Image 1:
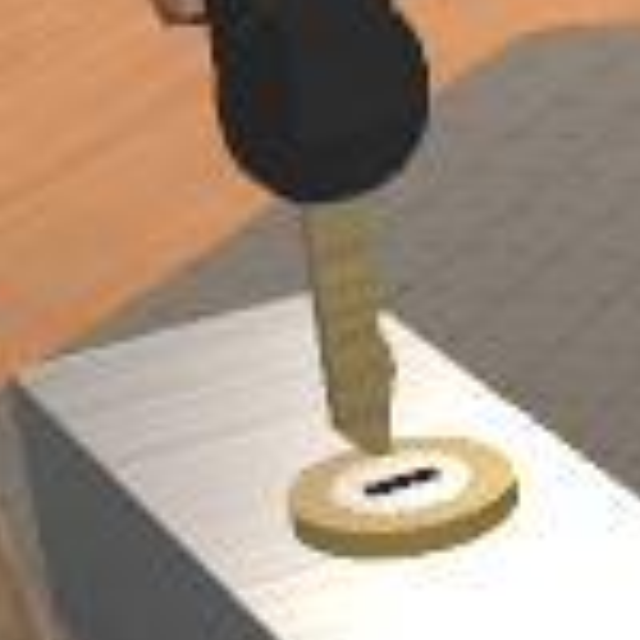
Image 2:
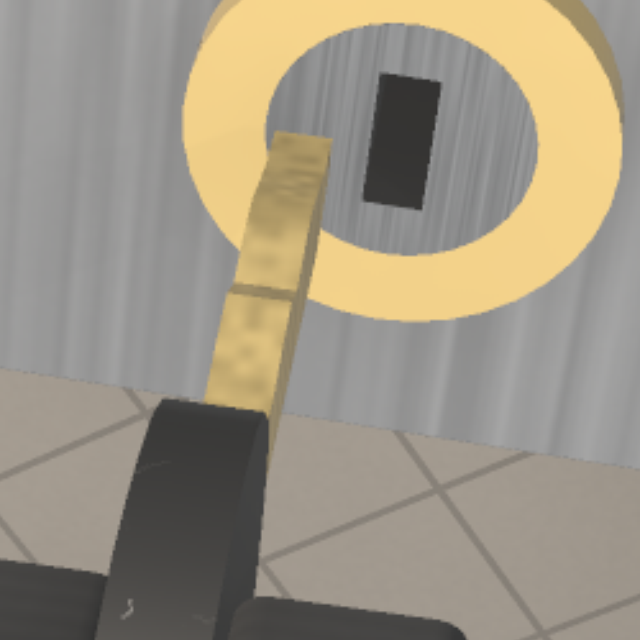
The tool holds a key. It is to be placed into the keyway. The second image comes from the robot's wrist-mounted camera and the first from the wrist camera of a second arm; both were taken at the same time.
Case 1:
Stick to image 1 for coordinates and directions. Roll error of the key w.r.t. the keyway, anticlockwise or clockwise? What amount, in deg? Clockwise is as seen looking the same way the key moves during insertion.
Anticlockwise, 1°
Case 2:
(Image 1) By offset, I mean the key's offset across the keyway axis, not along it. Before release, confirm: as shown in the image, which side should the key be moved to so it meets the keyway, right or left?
Right
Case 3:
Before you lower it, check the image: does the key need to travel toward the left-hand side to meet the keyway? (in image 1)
No
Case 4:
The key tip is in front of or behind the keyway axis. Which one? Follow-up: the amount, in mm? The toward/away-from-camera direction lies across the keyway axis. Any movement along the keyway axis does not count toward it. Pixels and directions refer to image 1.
Behind, 4.2 mm
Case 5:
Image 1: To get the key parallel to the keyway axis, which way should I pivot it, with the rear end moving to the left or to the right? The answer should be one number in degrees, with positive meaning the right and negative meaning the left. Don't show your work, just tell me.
0
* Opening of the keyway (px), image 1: (401, 482)
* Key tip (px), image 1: (376, 450)
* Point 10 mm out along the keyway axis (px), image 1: (387, 384)
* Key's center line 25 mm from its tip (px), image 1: (339, 202)
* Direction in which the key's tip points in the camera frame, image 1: [0.11, 0.89, 0.44]
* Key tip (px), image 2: (302, 153)
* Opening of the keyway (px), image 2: (401, 142)
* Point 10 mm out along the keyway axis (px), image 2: (379, 261)
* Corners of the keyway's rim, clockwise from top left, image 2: (380, 71), (442, 81), (422, 210), (361, 200)
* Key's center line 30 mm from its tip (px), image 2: (197, 583)
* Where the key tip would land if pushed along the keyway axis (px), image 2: (306, 133)
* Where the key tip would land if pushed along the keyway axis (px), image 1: (379, 467)
